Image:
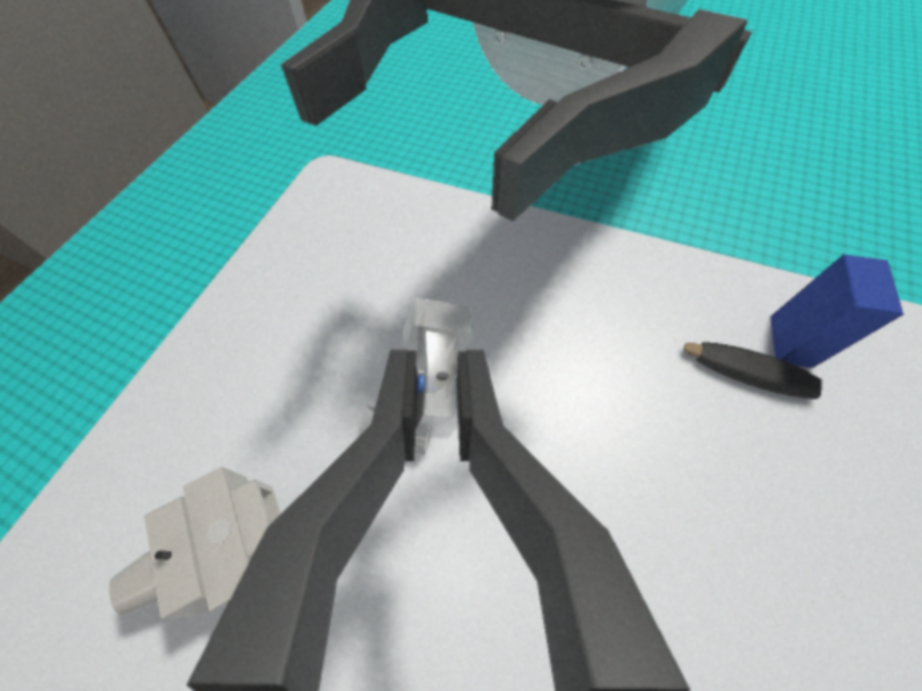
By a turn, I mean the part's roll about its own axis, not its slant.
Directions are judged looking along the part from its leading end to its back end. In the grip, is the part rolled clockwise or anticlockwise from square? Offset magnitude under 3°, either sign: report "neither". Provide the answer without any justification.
anticlockwise

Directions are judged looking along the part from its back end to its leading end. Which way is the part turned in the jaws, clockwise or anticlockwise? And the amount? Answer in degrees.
14° clockwise

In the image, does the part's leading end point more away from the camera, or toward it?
away
